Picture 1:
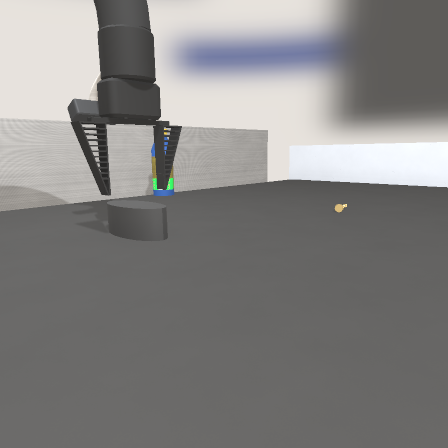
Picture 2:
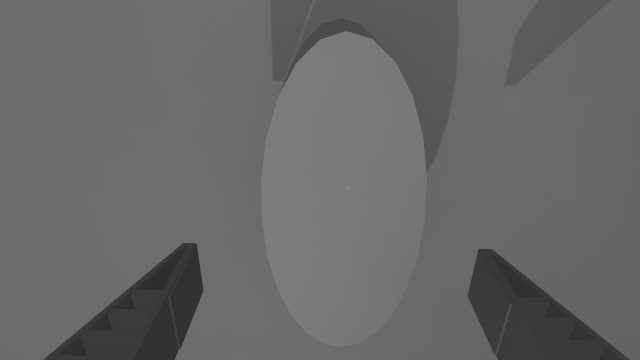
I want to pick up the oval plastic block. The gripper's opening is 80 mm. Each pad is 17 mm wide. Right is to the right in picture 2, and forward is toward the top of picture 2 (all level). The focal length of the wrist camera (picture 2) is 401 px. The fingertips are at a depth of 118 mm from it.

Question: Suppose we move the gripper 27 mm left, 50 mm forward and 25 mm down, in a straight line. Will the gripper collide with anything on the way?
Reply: Yes
